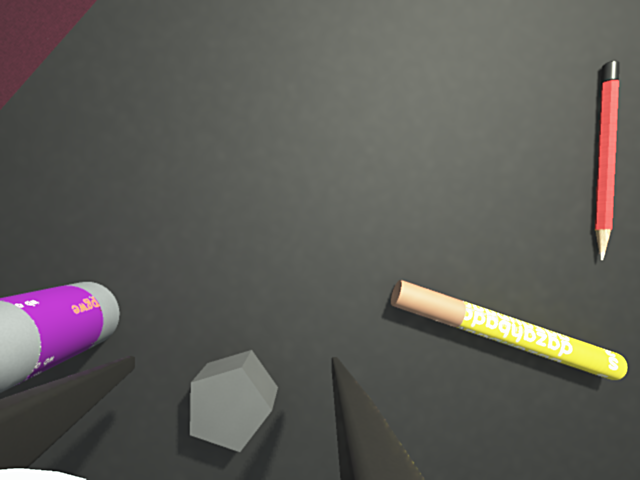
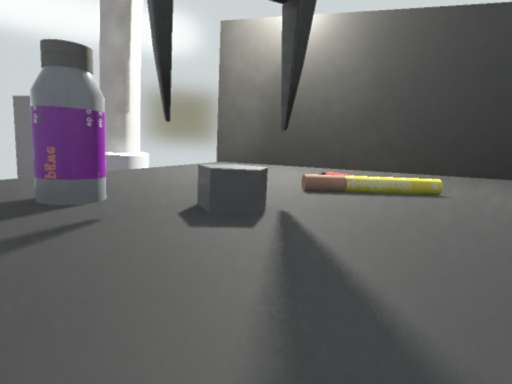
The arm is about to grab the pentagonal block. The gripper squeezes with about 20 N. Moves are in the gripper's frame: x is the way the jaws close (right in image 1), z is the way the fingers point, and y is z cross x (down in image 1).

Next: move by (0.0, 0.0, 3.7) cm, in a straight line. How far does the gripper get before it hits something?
All the way

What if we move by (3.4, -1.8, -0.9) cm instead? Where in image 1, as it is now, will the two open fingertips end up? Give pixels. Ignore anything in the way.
(201, 328) and (410, 330)

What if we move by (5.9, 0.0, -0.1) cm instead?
(263, 363) and (459, 364)

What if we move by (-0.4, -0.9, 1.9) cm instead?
(147, 330) and (321, 331)

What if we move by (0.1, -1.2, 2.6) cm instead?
(163, 321) and (330, 322)
